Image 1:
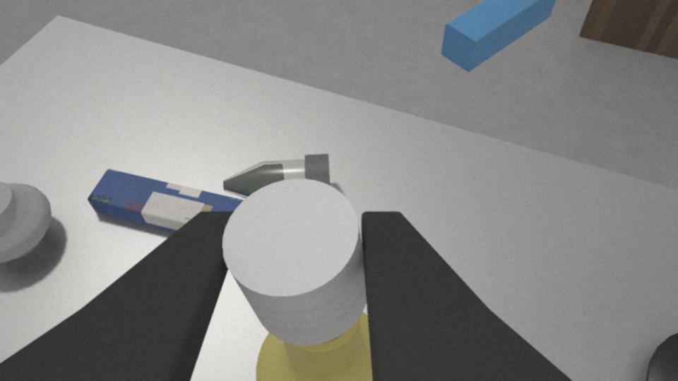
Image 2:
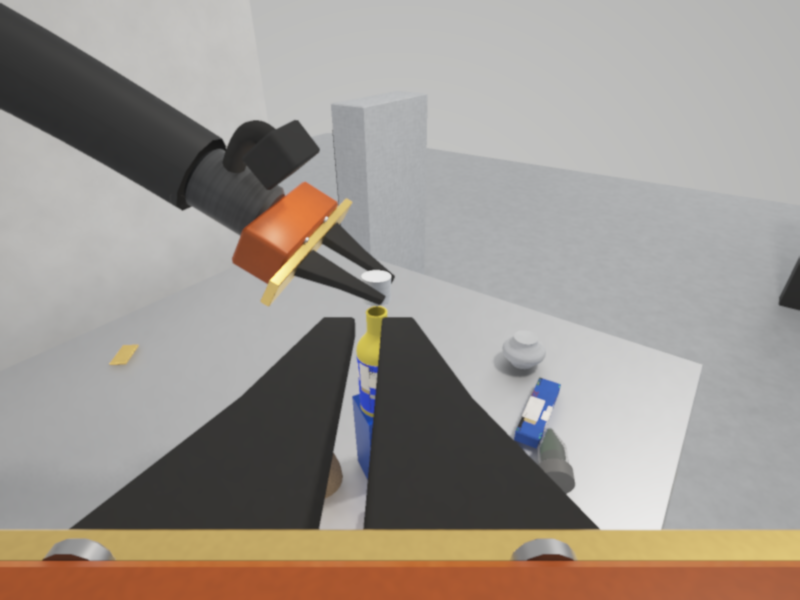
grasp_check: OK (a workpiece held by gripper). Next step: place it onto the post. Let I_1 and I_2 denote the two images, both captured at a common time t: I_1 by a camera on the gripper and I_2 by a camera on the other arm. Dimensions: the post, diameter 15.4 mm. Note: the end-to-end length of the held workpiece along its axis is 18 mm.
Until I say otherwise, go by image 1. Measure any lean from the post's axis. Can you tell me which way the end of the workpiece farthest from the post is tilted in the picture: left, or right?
Left
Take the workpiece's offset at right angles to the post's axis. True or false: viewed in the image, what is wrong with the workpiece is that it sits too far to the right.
False
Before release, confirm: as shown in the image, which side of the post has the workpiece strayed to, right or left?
Left
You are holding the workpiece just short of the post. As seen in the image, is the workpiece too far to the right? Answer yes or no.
No
